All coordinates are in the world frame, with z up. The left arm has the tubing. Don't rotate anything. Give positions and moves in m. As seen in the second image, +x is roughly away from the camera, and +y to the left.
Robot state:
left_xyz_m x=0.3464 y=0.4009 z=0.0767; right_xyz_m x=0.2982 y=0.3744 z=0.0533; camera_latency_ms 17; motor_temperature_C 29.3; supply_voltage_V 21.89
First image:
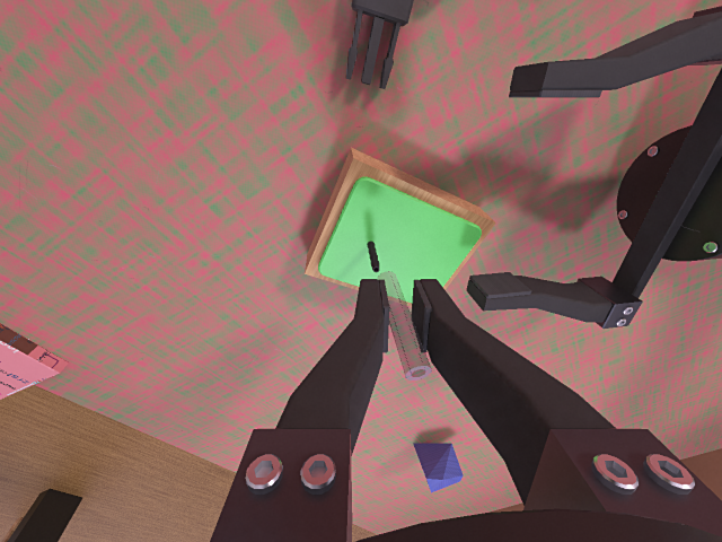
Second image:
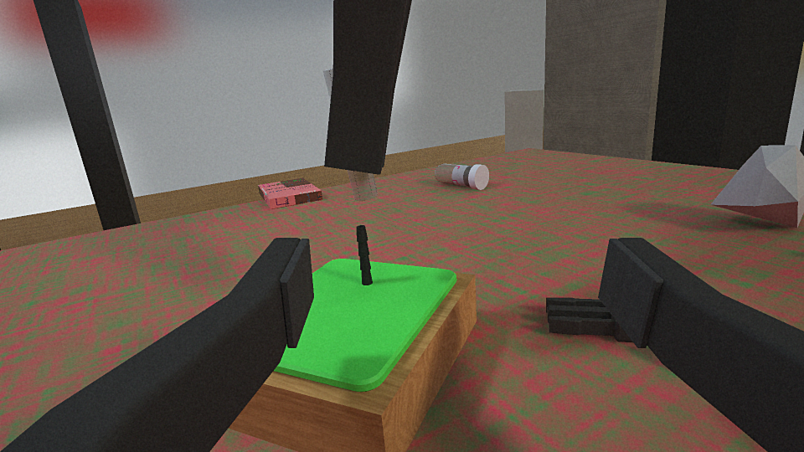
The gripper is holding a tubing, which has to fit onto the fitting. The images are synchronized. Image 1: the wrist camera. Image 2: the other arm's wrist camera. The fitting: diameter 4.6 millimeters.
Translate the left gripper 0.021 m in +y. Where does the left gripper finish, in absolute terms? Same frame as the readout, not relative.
x=0.3464 y=0.4219 z=0.0767
